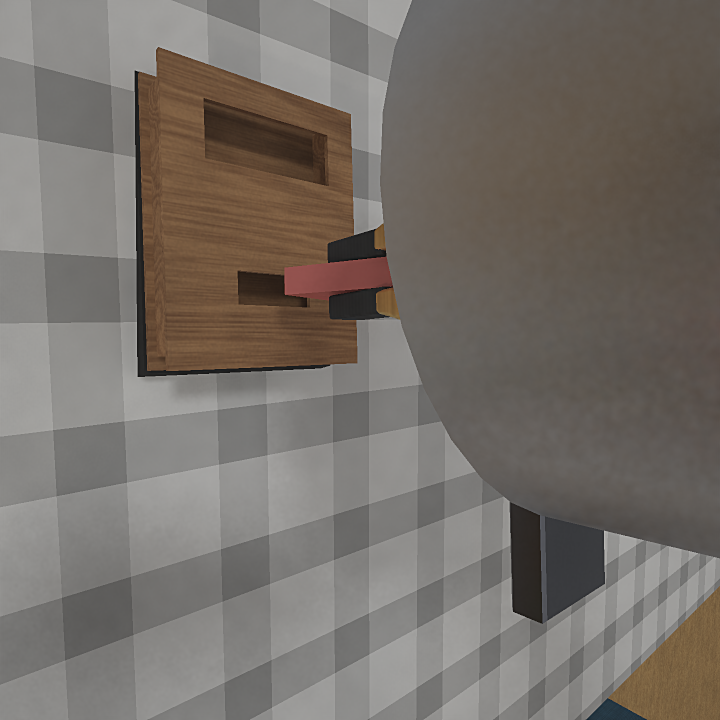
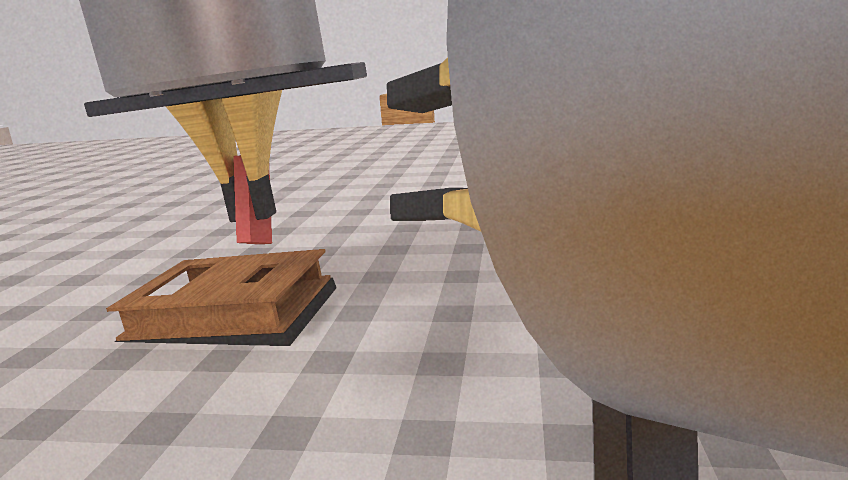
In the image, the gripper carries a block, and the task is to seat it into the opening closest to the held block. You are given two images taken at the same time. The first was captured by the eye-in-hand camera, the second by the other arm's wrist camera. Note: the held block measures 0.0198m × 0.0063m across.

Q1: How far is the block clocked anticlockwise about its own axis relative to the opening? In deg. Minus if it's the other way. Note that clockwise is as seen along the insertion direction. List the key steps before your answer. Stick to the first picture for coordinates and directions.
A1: Across its tip, its midline runs from (307, 272) to (308, 298)
Matched to the opening, that would run from (307, 272) to (308, 298)
So it's rolled about 0°
Final answer: 0

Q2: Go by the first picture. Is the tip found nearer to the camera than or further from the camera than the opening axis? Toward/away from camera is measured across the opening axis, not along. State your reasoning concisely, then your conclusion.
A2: The first picture: tip at (308, 285), opening at (275, 289)
The second picture: tip at (255, 243), opening at (259, 273)
Let g be the gap along the axis, d the offset away from the first picture's camera, and s the offset downward in the first picture
s ≈ 0.6 mm
In the first picture it looks 8.1 mm out along the axis: 0.53 g + 0.85 d = 8.1
In the second picture it looks 12.9 mm out along the axis: 0.96 g + 0.28 d - 0.08 s = 12.9
Solving: g = 13.1 mm, d = 1.4 mm
Final answer: further

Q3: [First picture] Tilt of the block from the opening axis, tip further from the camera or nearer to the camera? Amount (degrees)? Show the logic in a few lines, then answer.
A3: Tip at (308, 285)
20 mm back along its center line: (378, 279)
If it were straight, that would be at (359, 274)
The difference has a component of 22.0 px further from the camera
At about 3.29 px/mm, that's 22.0 / 3.29 = 6.7 mm
Its back end leans asin(6.7 / 20) = 20° that way, so its tip points nearer to the camera
Final answer: 20 degrees nearer

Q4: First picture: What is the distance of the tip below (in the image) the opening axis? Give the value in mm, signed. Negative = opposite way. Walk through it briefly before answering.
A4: Tip at (308, 285), opening at (275, 289)
Gap along the axis ≈ 13.1 mm
Pushed straight in, it lands at (280, 291)
Its miss has a component of 2.2 px toward the bottom of the picture
Scale that way ≈ 3.76 px/mm
Offset = 2.2 / 3.76 = 0.6 mm
Final answer: 0.6

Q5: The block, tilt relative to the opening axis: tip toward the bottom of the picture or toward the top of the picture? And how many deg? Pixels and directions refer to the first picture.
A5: 6 degrees up

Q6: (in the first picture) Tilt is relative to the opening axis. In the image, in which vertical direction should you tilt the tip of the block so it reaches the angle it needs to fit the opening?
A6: Down
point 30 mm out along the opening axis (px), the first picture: (345, 275)
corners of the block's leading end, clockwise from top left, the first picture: (283, 267), (329, 277), (329, 300), (283, 294)
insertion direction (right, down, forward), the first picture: [-0.64, 0.01, 0.77]
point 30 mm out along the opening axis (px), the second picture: (244, 206)
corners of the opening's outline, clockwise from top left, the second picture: (238, 283), (261, 264), (279, 263), (257, 282)
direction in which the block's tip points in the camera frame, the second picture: [0.05, 1.00, -0.05]
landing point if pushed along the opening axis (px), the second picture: (261, 271)

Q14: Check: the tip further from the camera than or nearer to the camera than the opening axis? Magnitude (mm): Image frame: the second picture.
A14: 1.2 mm further

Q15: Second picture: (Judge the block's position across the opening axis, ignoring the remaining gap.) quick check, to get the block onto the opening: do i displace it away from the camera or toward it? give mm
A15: toward the camera, 1.2 mm
